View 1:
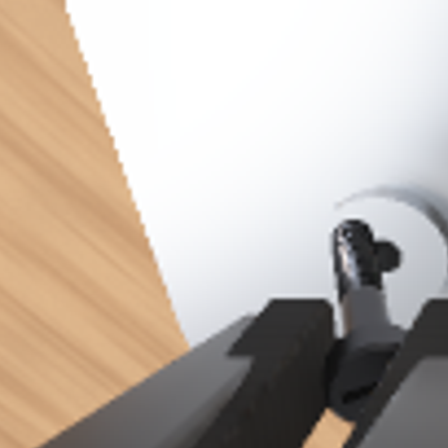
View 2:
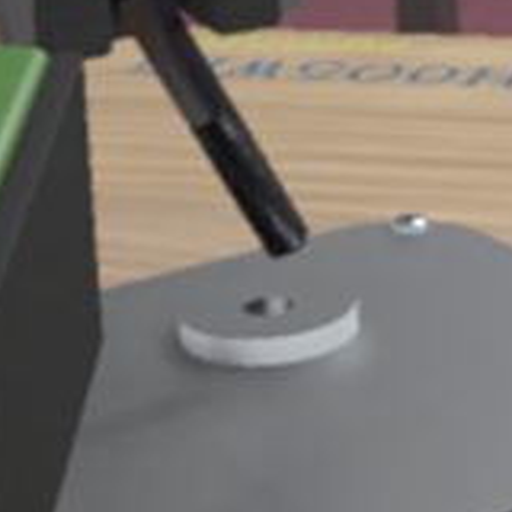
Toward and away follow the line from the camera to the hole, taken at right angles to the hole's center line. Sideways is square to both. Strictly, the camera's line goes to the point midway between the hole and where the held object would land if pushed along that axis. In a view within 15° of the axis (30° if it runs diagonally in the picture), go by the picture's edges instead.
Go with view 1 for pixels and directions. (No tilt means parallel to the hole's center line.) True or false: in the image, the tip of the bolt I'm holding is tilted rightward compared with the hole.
False

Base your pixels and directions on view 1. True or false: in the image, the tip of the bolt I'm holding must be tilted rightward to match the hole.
True

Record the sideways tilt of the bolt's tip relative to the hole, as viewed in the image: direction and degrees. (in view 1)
Left, 20°

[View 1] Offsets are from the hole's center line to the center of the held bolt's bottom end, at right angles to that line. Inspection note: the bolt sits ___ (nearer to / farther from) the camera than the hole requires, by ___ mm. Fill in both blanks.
Nearer to, 7.6 mm

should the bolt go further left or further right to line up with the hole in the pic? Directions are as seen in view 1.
further right

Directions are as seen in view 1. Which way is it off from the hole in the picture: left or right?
Left

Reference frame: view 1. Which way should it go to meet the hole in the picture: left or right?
Right

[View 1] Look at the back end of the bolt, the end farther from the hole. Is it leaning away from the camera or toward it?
Toward it

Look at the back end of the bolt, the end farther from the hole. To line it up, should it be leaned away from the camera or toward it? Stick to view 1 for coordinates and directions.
Away

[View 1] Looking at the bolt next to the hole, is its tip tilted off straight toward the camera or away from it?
Its tip is tilted off away from the camera.
